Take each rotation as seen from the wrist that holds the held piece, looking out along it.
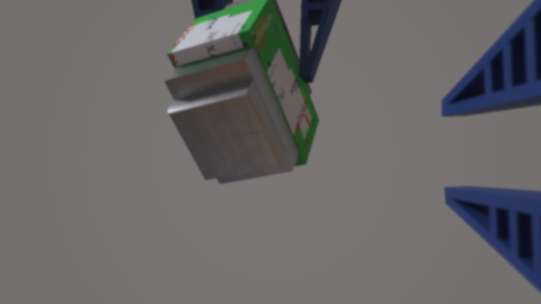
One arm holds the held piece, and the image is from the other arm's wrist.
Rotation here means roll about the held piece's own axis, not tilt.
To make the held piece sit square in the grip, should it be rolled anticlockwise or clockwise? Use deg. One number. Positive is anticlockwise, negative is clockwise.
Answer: 14.5

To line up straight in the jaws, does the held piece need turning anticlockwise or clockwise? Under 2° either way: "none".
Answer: Anticlockwise

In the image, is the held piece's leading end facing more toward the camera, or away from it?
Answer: Toward
